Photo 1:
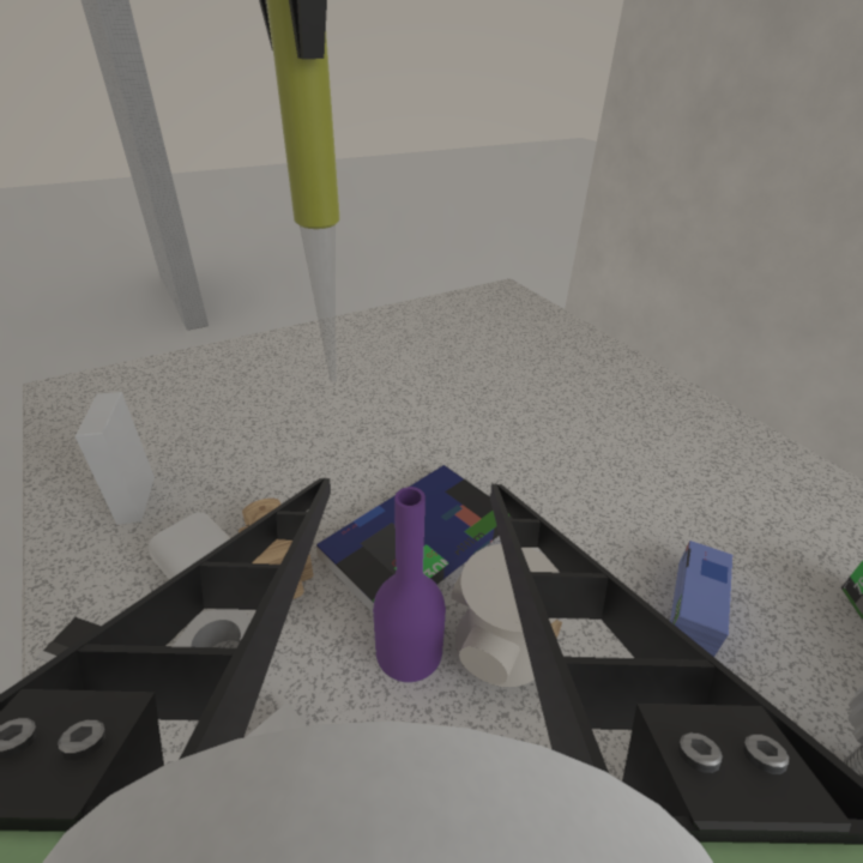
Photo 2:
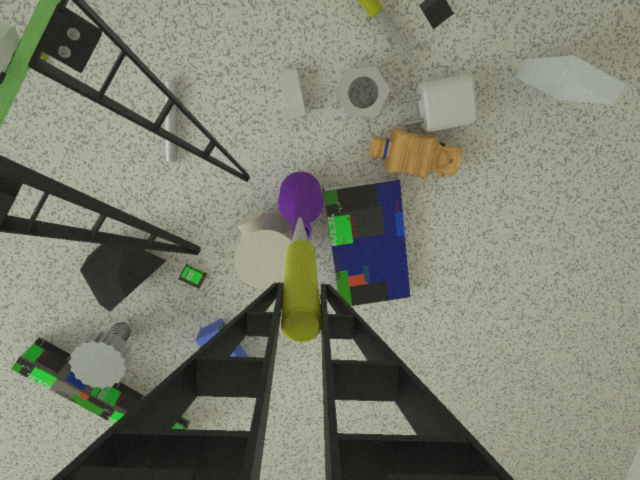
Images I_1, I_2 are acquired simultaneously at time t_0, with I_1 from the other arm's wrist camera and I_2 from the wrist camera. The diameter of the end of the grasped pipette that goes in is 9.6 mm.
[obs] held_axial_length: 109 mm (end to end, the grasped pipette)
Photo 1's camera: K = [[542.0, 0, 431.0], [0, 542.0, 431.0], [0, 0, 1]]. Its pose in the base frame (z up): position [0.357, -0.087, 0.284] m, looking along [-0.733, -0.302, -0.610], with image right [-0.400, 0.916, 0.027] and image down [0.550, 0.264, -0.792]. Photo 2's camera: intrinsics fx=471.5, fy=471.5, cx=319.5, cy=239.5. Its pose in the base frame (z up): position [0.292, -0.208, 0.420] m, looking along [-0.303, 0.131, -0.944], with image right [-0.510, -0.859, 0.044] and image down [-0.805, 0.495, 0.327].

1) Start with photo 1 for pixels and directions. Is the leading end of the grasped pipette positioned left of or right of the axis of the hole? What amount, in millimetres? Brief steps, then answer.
Leading end at (332, 380), hole at (409, 497)
Gap along the axis ≈ 69.9 mm
Pushed straight in, it lands at (347, 528)
Its miss has a component of 63.6 px left
Scale that way ≈ 2.43 px/mm
Offset = 63.6 / 2.43 = 26.2 mm
Answer: Left, 26.2 mm

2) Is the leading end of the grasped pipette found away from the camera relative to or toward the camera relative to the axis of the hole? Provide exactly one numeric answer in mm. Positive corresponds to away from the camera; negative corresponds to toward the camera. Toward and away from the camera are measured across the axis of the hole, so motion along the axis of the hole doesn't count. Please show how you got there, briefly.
Photo 1: leading end at (332, 380), hole at (409, 497)
Photo 2: leading end at (300, 219), hole at (301, 233)
Let g be the gap along the axis, d the offset away from photo 1's camera, and s the offset to the right in photo 1
s ≈ -26.2 mm
In photo 1 it looks 37.4 mm out along the axis: 0.71 g + 0.7 d + 0.06 s = 37.4
In photo 2 it looks -0.6 mm across the axis (right is positive): 0.87 d - 0.5 s = -0.6
Solving: g = 70.4 mm, d = -15.7 mm
Answer: -15.7
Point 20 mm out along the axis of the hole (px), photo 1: (410, 461)
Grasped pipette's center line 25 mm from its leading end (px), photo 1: (325, 307)
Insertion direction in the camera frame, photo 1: [-0.03, 0.79, 0.61]
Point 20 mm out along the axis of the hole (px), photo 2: (301, 243)
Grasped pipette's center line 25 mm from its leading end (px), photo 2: (300, 234)
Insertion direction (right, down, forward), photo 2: [-0.04, -0.33, 0.94]
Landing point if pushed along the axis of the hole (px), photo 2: (299, 188)

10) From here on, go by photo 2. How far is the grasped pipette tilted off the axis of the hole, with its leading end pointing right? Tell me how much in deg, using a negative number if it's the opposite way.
0

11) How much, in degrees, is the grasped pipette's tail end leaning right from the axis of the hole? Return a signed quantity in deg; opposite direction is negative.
0

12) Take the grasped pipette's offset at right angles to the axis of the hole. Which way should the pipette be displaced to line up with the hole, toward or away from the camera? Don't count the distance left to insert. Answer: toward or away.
away

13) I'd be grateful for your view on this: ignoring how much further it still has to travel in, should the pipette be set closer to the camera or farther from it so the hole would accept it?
farther

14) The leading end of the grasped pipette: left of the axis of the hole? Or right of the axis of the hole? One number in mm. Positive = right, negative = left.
-0.7
